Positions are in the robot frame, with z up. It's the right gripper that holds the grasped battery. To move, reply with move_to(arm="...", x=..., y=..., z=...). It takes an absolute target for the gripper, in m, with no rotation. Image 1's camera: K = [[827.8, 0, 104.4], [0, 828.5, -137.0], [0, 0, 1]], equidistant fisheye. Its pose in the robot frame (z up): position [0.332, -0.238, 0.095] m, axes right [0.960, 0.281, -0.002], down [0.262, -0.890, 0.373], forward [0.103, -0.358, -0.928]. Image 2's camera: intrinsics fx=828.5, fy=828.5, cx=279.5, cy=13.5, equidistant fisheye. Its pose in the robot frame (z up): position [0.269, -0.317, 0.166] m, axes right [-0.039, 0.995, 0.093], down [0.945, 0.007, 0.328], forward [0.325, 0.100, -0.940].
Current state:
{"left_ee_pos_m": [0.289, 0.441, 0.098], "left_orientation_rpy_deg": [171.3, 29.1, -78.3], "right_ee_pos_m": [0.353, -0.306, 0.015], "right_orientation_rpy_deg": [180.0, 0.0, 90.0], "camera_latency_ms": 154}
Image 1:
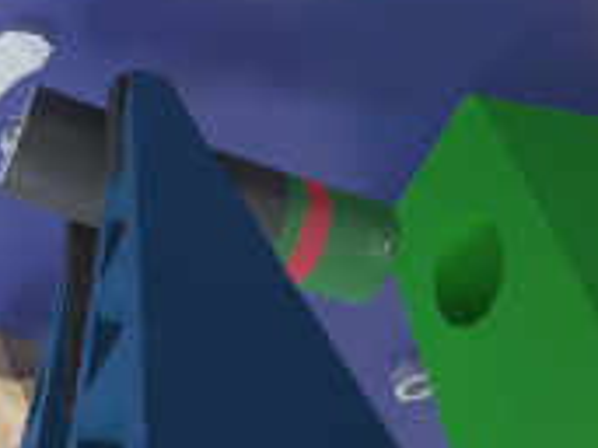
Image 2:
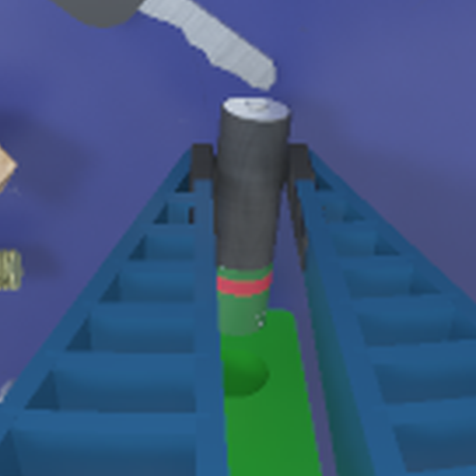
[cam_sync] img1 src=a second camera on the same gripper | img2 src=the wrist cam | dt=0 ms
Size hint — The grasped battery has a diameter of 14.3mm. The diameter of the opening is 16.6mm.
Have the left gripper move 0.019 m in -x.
move_to(arm="left", x=0.270, y=0.441, z=0.098)
